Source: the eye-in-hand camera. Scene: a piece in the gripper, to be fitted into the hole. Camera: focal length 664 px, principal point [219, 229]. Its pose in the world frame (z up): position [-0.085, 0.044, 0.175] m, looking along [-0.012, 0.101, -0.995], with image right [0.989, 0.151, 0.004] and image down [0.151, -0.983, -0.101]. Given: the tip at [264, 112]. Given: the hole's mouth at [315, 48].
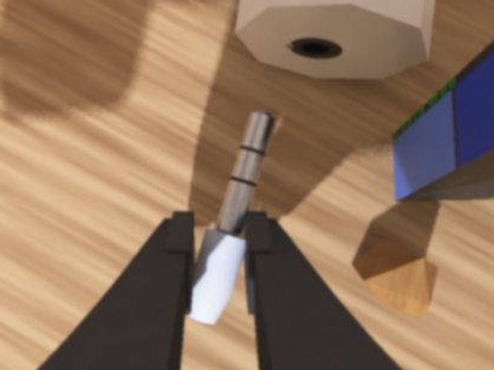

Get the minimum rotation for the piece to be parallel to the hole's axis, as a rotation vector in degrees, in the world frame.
[-7, 0, 9]

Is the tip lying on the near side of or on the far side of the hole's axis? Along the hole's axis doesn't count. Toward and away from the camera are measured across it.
near side

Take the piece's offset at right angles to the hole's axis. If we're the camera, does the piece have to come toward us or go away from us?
away from us

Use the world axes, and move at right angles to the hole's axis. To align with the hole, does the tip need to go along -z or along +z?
-z

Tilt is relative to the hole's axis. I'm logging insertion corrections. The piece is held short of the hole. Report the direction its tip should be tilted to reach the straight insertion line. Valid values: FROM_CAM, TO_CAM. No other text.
FROM_CAM

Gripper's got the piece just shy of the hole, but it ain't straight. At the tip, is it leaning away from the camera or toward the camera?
Toward

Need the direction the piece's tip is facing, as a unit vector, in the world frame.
[0.15, 0.98, 0.12]

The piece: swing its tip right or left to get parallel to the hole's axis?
left
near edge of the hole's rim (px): [316, 43]
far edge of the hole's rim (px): [314, 54]
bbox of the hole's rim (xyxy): [301, 42, 330, 54]
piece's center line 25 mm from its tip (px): [233, 214]
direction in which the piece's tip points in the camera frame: [0.29, -0.96, -0.03]
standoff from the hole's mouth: 17.9 mm
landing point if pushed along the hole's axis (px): [275, 39]
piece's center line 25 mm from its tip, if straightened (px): [249, 217]
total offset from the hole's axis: 10.2 mm
